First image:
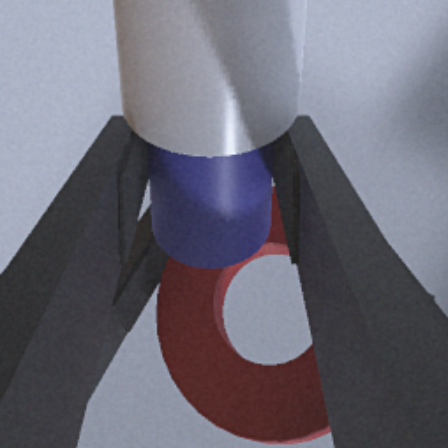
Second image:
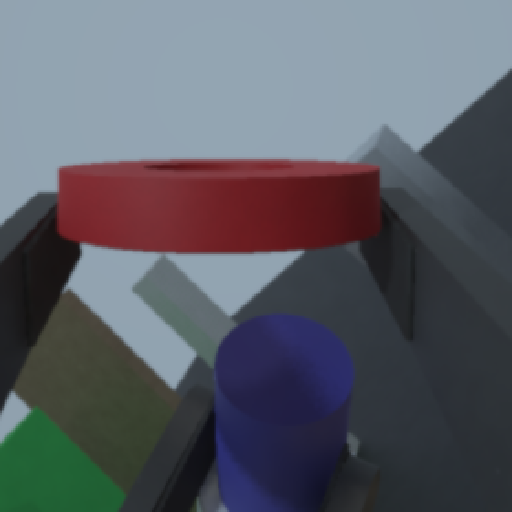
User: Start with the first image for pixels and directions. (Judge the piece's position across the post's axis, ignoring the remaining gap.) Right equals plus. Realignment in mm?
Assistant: -12.3 mm

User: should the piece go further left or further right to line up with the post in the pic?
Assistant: further left

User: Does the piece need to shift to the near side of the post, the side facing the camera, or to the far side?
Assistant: near

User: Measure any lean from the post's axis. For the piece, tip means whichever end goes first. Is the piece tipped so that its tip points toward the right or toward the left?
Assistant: Its tip points toward the left.

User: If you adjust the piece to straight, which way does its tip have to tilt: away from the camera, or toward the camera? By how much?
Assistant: Away from the camera, 27 degrees

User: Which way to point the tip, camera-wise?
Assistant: Away from the camera.
